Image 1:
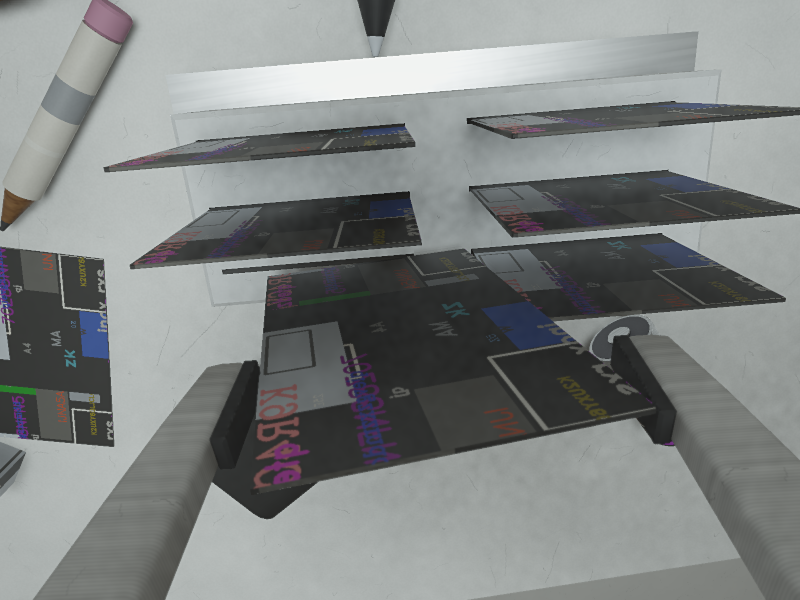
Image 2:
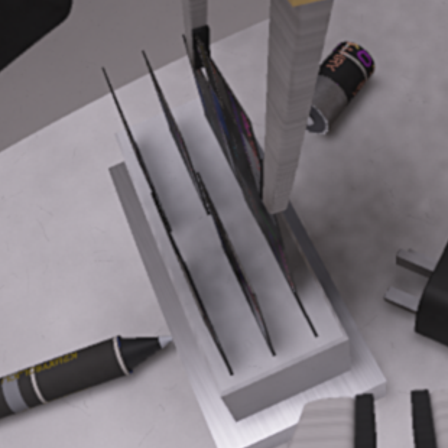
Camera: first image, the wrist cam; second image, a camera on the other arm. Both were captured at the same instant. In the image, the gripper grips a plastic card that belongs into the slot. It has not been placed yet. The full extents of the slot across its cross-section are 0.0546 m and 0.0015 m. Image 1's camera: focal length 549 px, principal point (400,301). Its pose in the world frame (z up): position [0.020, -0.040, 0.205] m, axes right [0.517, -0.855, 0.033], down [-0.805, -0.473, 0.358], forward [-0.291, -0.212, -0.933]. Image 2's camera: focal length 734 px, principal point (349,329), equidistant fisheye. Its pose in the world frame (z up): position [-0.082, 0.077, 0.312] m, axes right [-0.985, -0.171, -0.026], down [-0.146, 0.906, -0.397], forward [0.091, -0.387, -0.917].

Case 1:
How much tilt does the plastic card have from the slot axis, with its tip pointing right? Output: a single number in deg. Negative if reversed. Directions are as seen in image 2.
2

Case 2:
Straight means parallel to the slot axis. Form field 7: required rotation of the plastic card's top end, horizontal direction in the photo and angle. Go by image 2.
Right, 2°

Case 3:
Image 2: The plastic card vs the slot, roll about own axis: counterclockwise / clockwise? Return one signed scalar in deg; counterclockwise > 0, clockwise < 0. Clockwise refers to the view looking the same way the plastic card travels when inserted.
1

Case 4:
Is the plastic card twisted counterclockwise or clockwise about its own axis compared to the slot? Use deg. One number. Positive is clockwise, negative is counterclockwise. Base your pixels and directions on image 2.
-1

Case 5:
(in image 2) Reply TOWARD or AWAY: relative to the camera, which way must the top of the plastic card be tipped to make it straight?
TOWARD

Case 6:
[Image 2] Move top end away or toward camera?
toward

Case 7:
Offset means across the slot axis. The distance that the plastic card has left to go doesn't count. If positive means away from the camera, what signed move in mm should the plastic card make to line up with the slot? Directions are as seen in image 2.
-14.1 mm

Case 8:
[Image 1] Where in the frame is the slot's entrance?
(318,264)

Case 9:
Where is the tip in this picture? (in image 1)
(368,263)

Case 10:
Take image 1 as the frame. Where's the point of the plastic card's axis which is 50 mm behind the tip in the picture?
(407,336)

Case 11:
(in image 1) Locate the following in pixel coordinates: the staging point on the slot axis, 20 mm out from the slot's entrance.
(309,287)

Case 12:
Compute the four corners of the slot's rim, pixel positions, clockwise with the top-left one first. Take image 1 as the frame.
(224,269), (411,253), (411,258), (225,274)

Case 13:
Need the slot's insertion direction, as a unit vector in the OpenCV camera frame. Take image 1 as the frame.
[-0.03, -0.36, 0.93]

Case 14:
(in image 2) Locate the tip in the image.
(269,243)

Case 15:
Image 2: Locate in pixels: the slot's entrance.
(288,280)

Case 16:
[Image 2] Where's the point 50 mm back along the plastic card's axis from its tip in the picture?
(243,154)

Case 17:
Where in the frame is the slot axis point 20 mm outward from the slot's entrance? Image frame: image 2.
(282,255)

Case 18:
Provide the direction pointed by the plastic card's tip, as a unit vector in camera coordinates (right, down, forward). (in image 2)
[0.10, 0.53, 0.84]

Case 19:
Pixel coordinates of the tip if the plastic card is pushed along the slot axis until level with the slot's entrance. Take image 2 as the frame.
(271,252)

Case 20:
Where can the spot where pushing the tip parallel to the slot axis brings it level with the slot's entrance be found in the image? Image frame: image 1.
(369,256)
